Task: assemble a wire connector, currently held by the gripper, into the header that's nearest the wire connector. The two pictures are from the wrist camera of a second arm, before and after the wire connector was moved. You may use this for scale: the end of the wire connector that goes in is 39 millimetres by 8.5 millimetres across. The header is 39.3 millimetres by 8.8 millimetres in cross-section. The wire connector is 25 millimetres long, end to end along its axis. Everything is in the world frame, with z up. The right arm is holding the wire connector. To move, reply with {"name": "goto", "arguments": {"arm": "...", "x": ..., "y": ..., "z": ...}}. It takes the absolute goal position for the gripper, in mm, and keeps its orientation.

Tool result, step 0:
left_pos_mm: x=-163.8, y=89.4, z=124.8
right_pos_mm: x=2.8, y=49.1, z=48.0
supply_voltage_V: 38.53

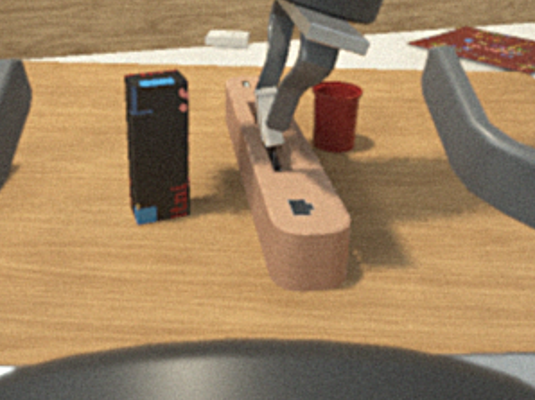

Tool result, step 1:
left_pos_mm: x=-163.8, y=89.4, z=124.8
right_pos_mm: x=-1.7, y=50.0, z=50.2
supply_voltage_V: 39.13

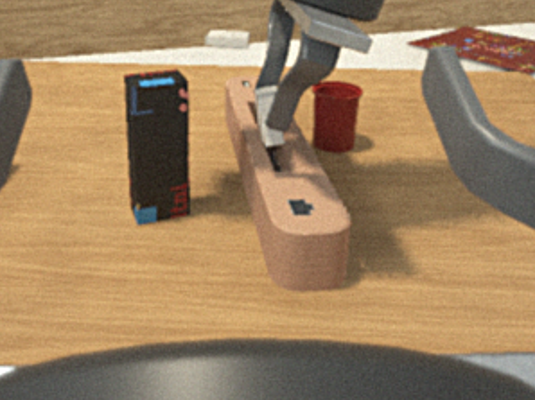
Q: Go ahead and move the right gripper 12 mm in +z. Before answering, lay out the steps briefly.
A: Now at x=-1.7, y=50.0, z=50.2
Move by x=0.0, y=0.0, z=12.0
x: -1.7 + 0.0 = -1.7
y: 50.0 + 0.0 = 50.0
z: 50.2 + 12.0 = 62.2
Answer: {"name": "goto", "arguments": {"arm": "right", "x": -1.7, "y": 50.0, "z": 62.2}}
